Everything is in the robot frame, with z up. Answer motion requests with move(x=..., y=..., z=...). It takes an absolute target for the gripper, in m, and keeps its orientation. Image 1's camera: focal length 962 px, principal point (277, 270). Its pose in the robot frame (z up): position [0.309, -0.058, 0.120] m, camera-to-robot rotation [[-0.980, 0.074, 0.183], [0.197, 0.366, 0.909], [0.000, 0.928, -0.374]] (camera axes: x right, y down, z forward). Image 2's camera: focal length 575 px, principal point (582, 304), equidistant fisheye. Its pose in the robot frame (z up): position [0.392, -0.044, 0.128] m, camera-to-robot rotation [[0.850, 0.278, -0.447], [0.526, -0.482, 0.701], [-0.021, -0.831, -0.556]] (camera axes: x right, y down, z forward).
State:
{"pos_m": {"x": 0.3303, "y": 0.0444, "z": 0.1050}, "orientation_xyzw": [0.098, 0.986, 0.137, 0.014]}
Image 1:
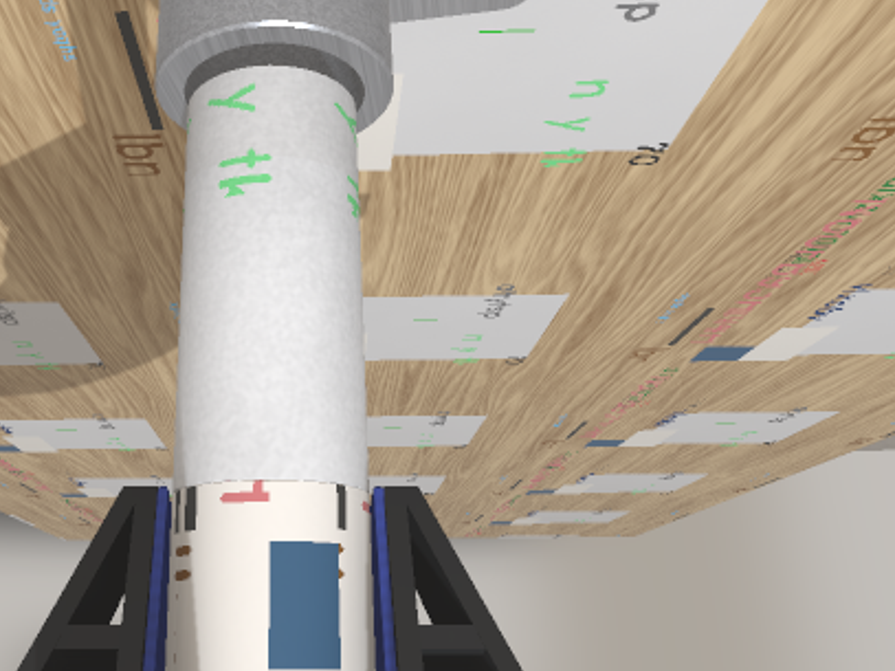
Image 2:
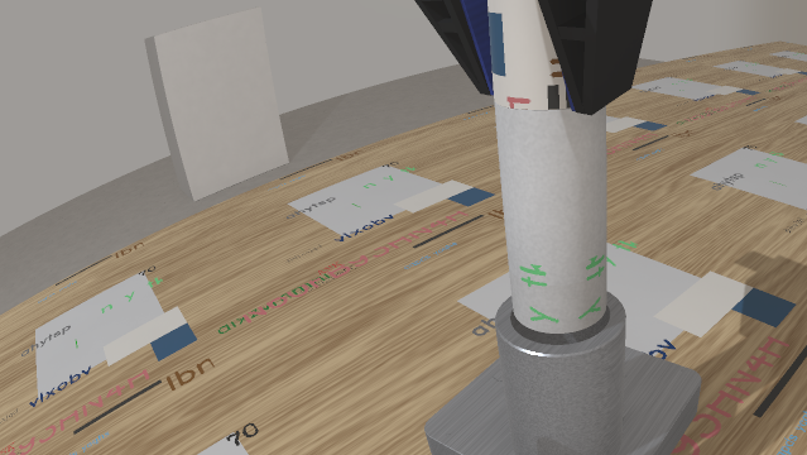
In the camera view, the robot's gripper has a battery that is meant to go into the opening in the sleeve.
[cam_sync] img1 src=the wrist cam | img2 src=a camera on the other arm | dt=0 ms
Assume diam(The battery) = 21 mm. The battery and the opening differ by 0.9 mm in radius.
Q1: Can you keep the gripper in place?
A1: move(x=0.3303, y=0.0444, z=0.1050)

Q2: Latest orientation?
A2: [0.098, 0.986, 0.137, 0.014]

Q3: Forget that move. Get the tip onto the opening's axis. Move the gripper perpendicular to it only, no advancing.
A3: move(x=0.3301, y=0.0447, z=0.1050)
